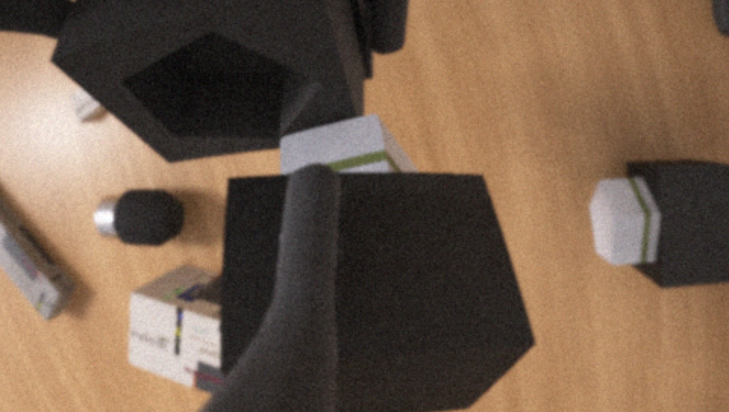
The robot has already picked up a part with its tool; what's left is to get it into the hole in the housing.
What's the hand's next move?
Swing the part's tail end 3° to the left and 20° away from the viewer, pivoting on its tip. Twist it 14° anticlockwise, as seen from its tail end. Shift the part 22 mm to the left and 13 mm toward the viewer. Then guide it straight in.

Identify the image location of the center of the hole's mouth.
[220, 98]

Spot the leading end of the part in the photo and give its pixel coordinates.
[344, 166]

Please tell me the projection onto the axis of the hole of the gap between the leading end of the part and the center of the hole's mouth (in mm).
5 mm

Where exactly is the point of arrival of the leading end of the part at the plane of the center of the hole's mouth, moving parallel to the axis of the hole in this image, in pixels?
[344, 143]

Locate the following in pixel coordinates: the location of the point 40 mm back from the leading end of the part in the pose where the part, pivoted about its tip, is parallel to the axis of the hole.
[340, 387]
